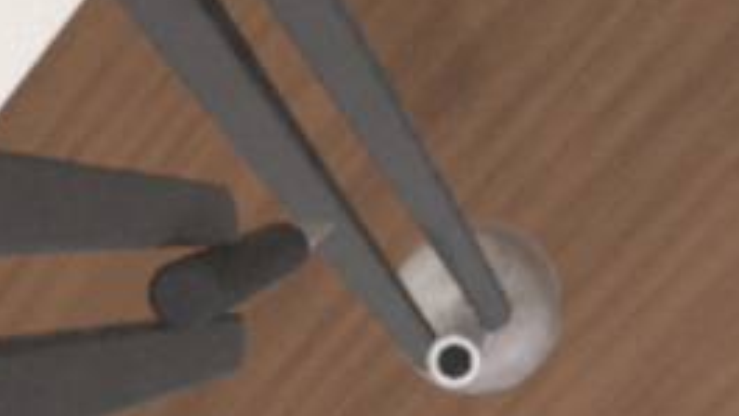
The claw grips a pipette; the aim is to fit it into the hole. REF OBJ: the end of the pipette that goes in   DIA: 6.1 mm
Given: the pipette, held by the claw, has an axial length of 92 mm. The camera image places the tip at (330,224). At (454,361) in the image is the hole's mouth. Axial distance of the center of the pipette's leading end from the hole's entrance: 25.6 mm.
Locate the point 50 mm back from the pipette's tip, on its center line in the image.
(268,254)

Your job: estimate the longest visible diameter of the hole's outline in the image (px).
37 px

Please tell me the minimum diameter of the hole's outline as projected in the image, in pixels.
35 px

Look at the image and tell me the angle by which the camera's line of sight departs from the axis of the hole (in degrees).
11.5°

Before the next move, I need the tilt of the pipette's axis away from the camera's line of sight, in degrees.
10.6°

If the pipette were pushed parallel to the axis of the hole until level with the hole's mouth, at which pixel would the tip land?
(352,213)

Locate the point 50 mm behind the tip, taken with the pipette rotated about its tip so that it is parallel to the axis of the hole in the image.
(268,254)

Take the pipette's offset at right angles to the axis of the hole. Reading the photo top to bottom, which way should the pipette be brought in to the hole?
Toward the bottom

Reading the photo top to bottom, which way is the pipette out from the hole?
Toward the top
